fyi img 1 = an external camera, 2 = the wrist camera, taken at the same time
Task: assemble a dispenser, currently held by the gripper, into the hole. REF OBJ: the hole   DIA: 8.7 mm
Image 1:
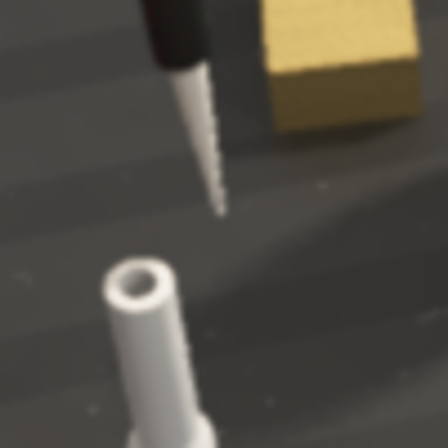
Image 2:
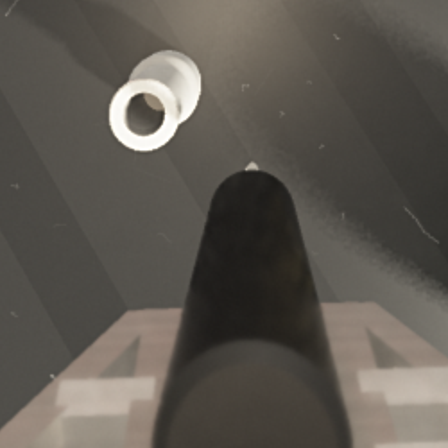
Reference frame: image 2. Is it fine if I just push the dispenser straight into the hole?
No. Move the dispenser 21.7 mm left and 9.7 mm toward the top of the picture. Then guide it straight in.
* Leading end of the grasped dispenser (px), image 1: [220, 211]
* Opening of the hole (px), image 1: [138, 283]
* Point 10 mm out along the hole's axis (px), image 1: [131, 252]
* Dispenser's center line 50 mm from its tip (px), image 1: [182, 48]
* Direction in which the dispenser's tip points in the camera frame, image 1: [0.04, 0.70, 0.71]
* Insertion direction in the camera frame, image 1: [0.00, 0.71, 0.70]
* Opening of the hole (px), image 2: [143, 114]
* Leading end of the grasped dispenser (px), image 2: [252, 166]
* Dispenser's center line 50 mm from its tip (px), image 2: [252, 215]
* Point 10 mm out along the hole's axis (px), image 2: [139, 120]
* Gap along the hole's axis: 2.5 mm
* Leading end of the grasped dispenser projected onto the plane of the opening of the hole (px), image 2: [252, 164]
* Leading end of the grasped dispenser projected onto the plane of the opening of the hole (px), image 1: [221, 219]

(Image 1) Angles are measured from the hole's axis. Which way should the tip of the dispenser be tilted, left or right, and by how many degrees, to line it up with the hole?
Left, 2 degrees

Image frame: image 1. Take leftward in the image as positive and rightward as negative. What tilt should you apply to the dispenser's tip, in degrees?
2°

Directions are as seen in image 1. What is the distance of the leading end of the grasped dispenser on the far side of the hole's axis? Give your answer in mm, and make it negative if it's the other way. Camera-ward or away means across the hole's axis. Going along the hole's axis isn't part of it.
13.6

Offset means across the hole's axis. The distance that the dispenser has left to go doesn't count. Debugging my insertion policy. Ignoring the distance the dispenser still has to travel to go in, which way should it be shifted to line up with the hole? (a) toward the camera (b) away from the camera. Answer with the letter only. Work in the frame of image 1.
a
